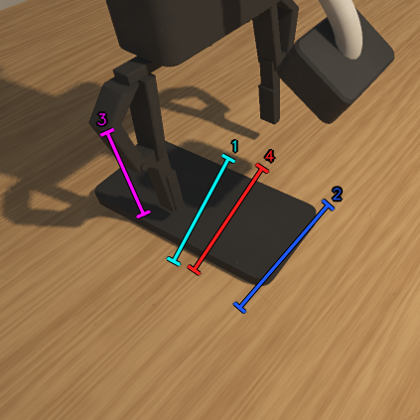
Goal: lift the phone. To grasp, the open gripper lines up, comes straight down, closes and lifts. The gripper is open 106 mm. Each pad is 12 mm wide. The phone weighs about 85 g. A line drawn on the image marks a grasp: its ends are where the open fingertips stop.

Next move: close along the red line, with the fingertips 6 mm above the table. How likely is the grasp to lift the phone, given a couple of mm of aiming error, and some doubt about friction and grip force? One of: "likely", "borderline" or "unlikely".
likely
